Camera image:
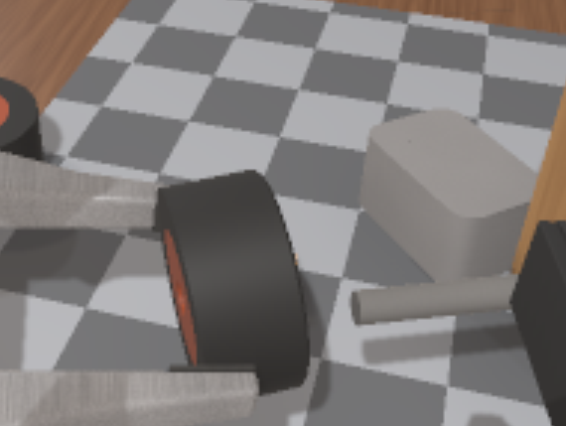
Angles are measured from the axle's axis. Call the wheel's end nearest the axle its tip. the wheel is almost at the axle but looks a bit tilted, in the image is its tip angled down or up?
its tip is angled up.
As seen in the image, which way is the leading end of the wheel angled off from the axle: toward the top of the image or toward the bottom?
top
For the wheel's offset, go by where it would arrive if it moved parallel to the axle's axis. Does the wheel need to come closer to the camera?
Yes.
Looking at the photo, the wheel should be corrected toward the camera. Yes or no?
Yes
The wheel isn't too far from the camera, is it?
Yes, it is.
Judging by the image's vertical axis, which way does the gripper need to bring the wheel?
Down
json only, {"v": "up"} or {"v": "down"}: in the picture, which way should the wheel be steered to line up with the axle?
{"v": "down"}
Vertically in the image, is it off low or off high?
High
